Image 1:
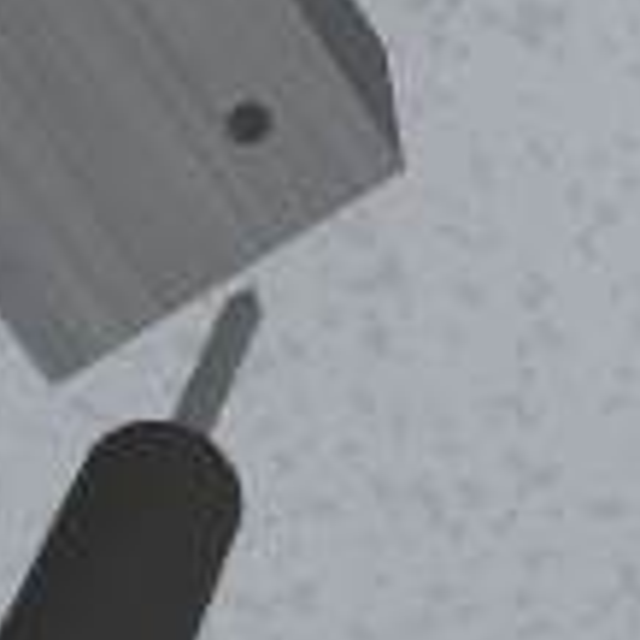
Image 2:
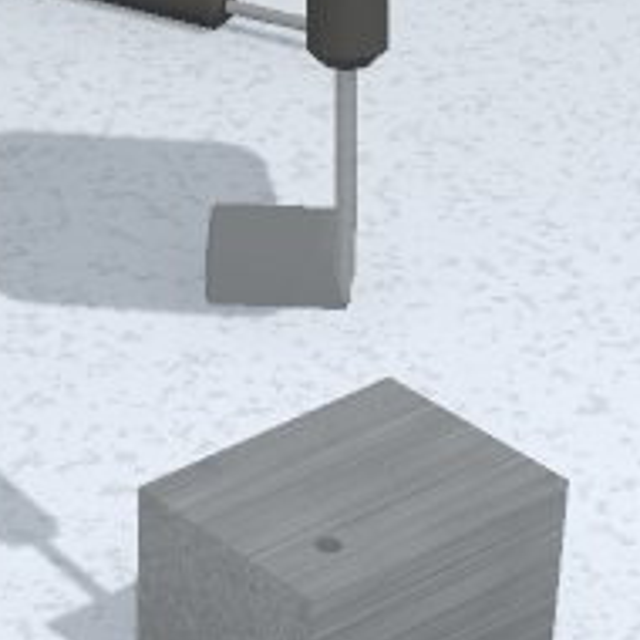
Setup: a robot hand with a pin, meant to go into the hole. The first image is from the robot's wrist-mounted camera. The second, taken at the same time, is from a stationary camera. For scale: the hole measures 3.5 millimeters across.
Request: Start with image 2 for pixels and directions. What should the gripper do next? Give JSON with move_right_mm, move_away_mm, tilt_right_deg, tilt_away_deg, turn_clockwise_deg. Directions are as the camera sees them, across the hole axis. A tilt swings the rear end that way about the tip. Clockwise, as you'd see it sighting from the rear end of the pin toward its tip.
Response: {"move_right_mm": -0.3, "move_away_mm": -0.1, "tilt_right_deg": 2, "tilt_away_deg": -10, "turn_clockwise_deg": 0}
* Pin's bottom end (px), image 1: [251, 288]
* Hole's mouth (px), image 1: [249, 123]
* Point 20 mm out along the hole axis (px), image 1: [250, 211]
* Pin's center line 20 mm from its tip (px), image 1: [198, 410]
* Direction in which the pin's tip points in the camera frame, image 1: [0.17, -0.45, 0.88]
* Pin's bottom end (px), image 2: [344, 301]
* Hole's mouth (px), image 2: [328, 545]
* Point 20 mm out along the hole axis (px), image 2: [336, 412]
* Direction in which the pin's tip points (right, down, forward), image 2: [0.05, 0.90, 0.43]
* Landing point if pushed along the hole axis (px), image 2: [331, 545]
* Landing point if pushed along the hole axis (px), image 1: [249, 119]
